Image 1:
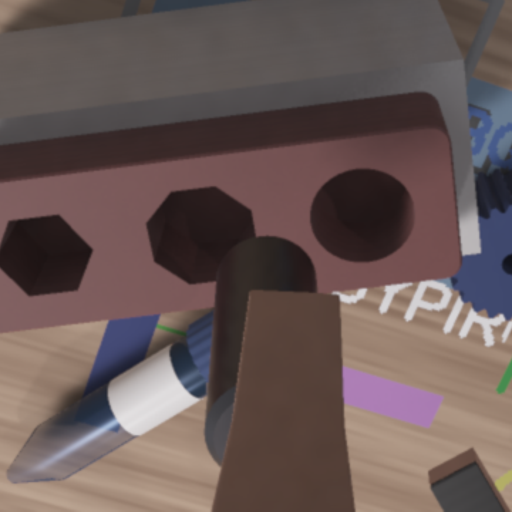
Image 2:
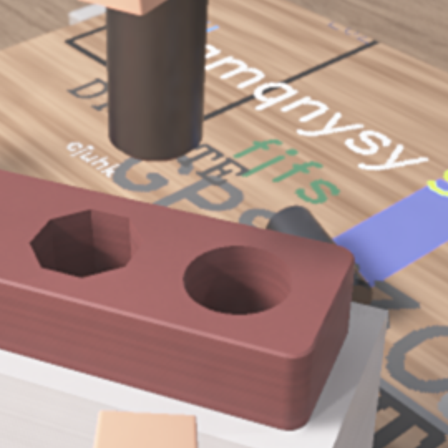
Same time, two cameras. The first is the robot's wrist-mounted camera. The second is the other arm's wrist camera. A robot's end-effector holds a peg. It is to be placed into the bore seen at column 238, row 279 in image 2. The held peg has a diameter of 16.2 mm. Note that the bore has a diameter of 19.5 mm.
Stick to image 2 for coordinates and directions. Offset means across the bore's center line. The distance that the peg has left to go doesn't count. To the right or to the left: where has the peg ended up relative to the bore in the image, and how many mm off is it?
To the left, 14 mm
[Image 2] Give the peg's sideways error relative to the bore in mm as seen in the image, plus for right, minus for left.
-14 mm
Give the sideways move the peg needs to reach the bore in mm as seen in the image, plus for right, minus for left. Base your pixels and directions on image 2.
+14 mm
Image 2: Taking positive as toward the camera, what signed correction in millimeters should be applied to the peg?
+10 mm
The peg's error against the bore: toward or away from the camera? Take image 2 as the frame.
Away
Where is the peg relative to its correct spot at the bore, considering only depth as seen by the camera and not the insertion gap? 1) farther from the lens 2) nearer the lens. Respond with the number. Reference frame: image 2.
1
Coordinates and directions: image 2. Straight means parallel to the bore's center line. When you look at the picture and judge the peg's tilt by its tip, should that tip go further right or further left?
The tip should go further right.
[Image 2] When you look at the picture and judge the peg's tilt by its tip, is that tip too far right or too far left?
The tip is too far left.
